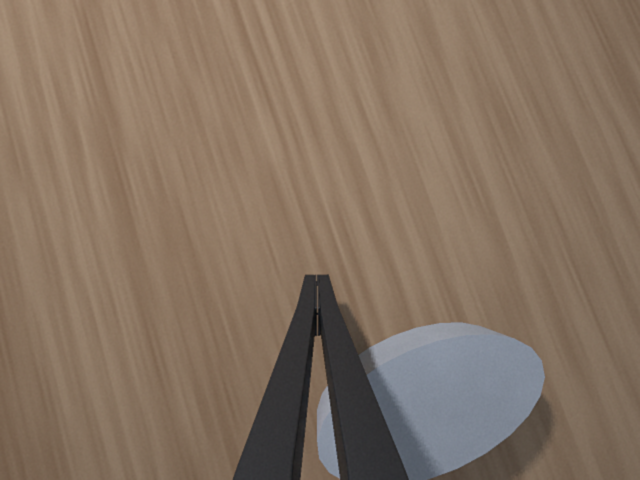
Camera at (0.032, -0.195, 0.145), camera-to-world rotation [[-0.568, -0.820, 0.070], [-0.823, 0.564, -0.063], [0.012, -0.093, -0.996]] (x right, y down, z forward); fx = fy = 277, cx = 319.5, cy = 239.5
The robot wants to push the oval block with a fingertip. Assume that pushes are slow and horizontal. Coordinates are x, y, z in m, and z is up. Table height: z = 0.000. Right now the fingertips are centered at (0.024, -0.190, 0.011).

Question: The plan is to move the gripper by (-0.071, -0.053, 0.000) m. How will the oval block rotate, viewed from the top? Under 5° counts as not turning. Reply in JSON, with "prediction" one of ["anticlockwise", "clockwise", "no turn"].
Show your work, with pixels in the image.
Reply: The push goes from (317, 286) to (494, 346).
In the image, it goes mostly right.
The center of mass is at (421, 394).
The push's line passes above the center of mass.
Pushing right, above the center of mass, turns it clockwise.
Answer: {"prediction": "clockwise"}

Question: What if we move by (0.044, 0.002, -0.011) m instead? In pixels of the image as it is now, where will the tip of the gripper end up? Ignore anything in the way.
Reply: (266, 218)
